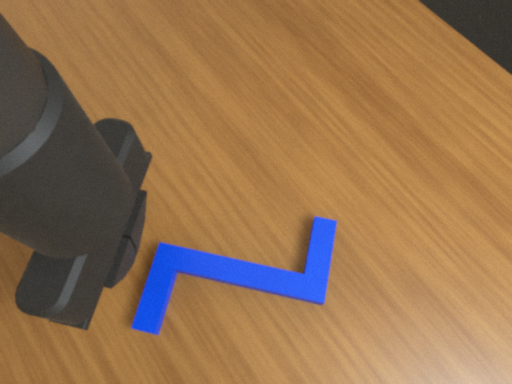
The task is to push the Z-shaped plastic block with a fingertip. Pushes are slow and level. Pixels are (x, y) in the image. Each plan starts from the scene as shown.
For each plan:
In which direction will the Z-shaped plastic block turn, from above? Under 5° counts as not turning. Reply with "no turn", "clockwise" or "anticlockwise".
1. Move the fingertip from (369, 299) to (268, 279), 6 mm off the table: no turn
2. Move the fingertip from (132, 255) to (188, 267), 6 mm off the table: no turn
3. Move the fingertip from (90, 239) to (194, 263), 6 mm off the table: no turn
